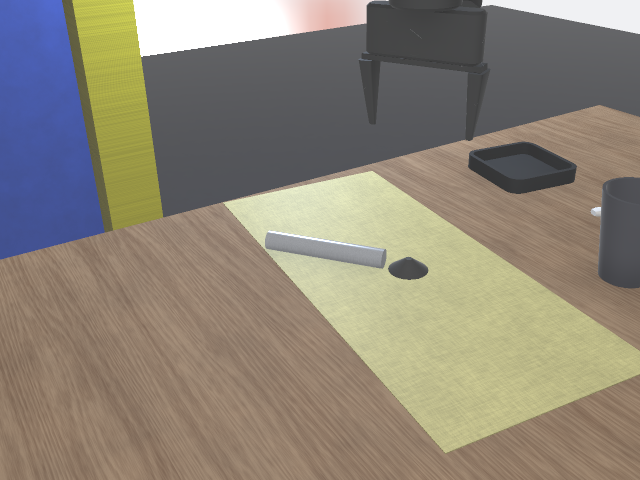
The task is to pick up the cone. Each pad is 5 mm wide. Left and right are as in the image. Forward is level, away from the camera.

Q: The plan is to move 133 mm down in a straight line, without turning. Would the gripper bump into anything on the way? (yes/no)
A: yes
